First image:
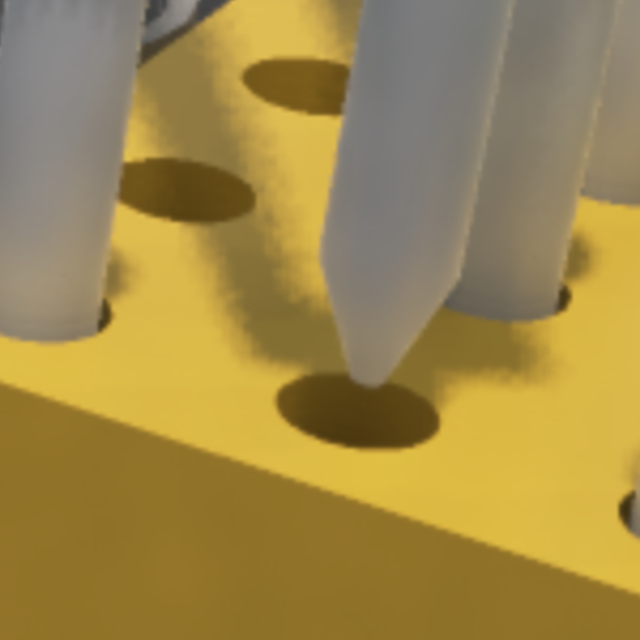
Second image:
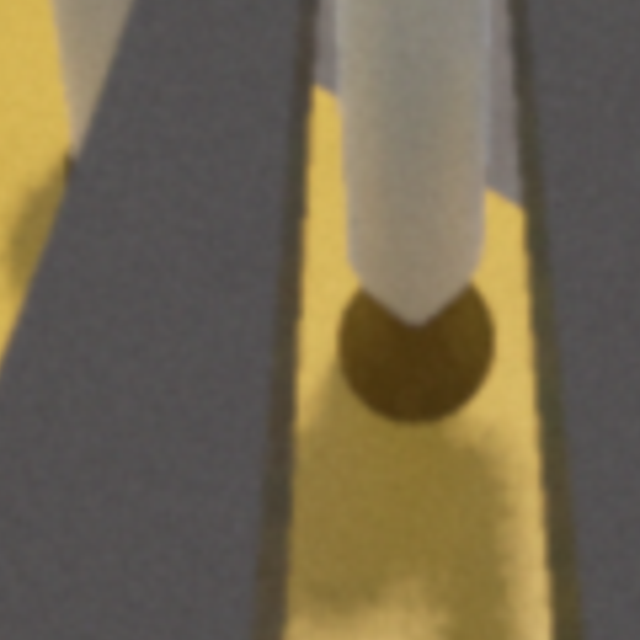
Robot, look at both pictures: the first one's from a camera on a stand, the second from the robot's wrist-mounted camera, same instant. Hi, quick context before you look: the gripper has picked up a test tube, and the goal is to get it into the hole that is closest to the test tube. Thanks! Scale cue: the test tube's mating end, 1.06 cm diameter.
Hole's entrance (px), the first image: (357, 411)
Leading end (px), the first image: (367, 377)
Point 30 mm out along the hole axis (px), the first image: (425, 46)
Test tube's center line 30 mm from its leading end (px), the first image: (436, 8)
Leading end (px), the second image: (415, 306)
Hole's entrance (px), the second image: (416, 339)
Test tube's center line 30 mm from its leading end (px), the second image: (413, 74)
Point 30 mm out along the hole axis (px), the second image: (415, 112)
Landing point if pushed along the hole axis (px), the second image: (415, 329)
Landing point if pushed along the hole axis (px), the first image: (360, 416)
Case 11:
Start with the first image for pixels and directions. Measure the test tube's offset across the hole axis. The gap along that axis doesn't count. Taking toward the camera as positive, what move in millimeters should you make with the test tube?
-0.8 mm
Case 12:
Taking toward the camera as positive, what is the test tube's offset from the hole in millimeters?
0.8 mm
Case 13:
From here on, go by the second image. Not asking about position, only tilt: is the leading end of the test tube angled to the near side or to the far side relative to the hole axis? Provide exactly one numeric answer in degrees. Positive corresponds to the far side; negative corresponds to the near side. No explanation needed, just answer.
0.1
